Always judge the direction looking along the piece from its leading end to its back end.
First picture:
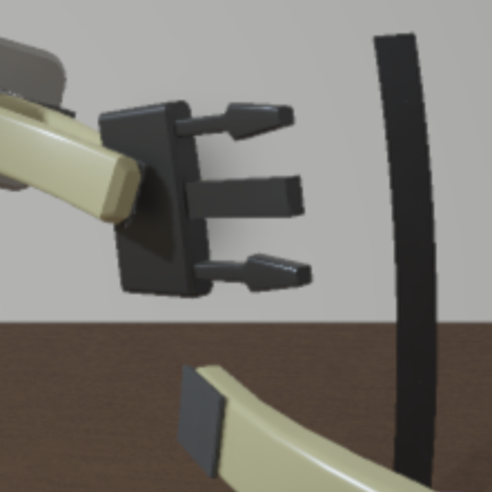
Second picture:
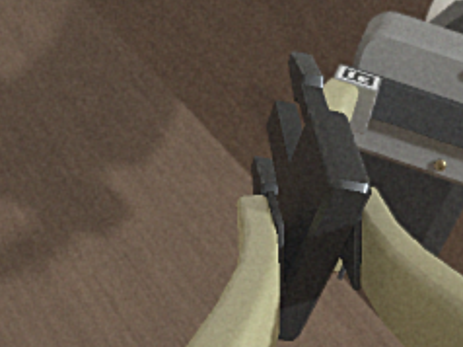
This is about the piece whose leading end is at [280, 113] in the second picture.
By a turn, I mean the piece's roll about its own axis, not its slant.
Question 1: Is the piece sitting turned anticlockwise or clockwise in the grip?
anticlockwise
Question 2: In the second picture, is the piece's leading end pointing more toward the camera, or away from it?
away
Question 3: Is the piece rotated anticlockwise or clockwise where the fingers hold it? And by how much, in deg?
anticlockwise, 18°
